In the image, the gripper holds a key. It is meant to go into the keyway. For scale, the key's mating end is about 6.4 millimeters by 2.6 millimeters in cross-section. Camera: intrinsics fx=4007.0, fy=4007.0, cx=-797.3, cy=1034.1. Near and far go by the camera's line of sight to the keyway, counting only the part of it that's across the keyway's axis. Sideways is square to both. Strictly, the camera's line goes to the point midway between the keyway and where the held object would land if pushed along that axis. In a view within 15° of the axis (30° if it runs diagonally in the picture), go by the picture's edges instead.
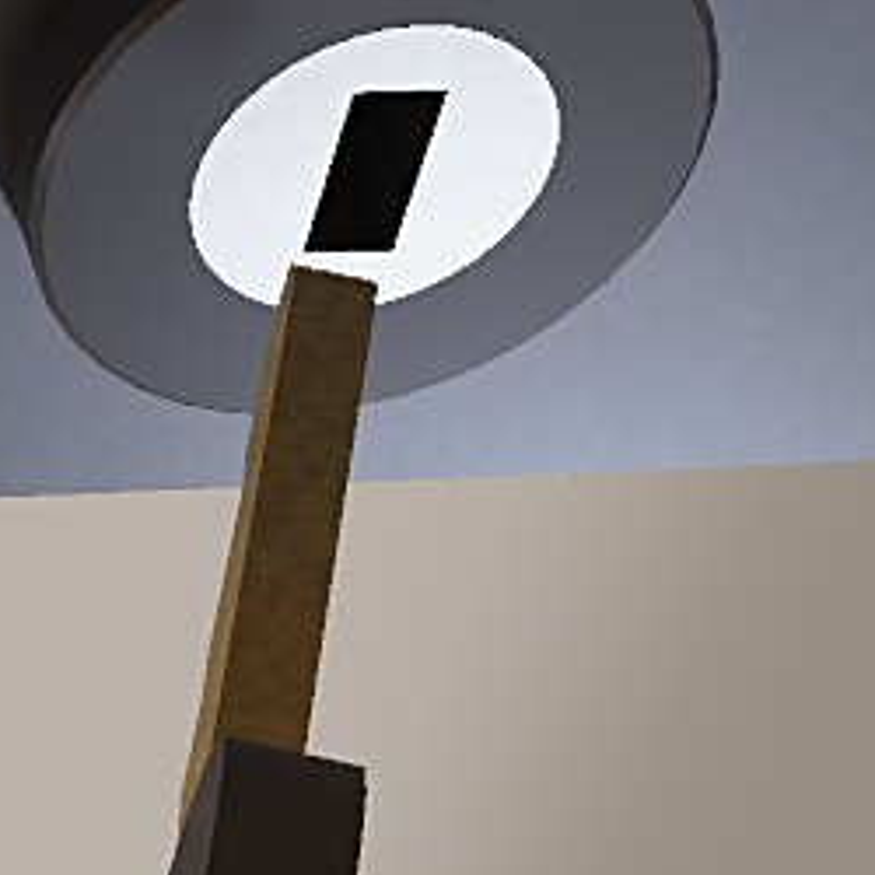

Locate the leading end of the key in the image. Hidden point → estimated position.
[322, 293]
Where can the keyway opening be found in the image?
[373, 172]
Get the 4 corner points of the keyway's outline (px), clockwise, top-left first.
[352, 91], [448, 87], [393, 250], [300, 253]
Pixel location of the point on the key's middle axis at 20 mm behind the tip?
[250, 718]
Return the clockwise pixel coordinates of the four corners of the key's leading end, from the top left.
[290, 262], [370, 278], [355, 324], [276, 307]
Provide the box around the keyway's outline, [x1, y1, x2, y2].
[300, 87, 448, 253]
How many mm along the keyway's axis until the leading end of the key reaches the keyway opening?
6.5 mm
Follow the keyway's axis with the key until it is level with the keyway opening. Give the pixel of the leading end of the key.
[273, 161]
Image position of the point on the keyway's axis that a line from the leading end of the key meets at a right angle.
[425, 303]
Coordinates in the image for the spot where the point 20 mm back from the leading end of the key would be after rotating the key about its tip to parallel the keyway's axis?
[493, 751]
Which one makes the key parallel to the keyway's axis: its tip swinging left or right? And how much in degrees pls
left, 17.6°
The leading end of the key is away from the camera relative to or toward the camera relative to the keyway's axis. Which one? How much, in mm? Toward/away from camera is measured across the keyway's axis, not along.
toward, 2.3 mm
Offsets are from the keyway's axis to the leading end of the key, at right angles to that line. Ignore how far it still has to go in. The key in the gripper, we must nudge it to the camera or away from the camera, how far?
Away from the camera, 2.3 mm.
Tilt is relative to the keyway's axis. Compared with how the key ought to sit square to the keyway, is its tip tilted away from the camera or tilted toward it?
Away from the camera
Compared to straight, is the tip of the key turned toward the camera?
No
